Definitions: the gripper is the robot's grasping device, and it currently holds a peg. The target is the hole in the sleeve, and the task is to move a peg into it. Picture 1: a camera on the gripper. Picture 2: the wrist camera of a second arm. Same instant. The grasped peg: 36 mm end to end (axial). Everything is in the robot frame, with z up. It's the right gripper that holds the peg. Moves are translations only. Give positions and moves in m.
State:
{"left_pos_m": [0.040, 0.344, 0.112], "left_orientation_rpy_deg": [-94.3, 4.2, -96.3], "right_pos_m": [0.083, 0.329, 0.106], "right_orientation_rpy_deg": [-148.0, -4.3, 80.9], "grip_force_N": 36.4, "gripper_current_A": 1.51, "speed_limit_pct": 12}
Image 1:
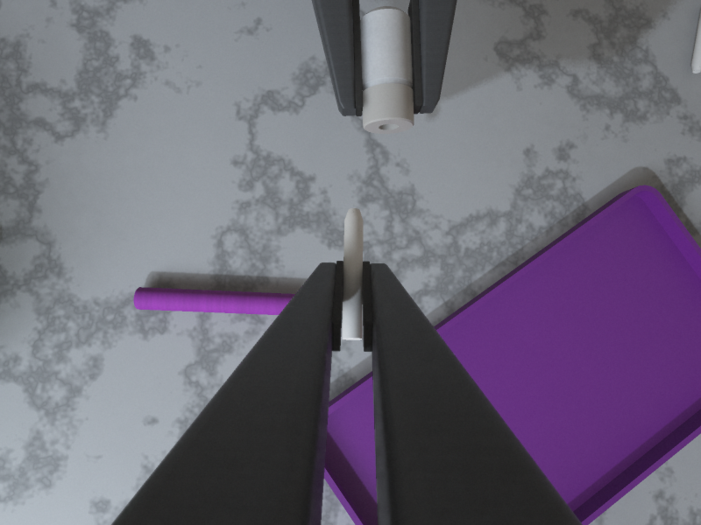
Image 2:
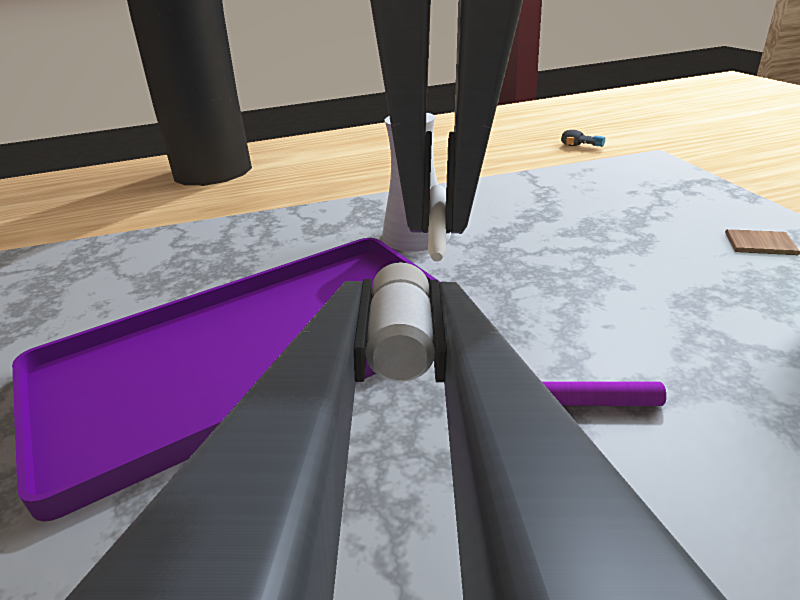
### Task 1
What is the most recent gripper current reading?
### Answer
1.51 A
